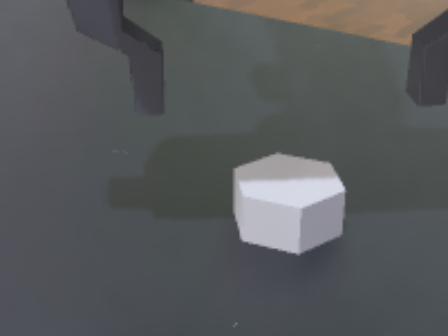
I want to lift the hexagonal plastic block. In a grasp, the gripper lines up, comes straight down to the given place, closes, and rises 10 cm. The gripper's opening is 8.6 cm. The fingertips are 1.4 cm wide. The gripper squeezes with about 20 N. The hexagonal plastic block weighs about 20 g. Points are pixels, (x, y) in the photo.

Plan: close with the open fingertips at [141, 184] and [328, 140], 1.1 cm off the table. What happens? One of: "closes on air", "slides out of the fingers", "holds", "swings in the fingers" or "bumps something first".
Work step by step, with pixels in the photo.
Way in: clear.
Between the pads: nothing. They close 0.6 cm to the side of it.
Answer: closes on air
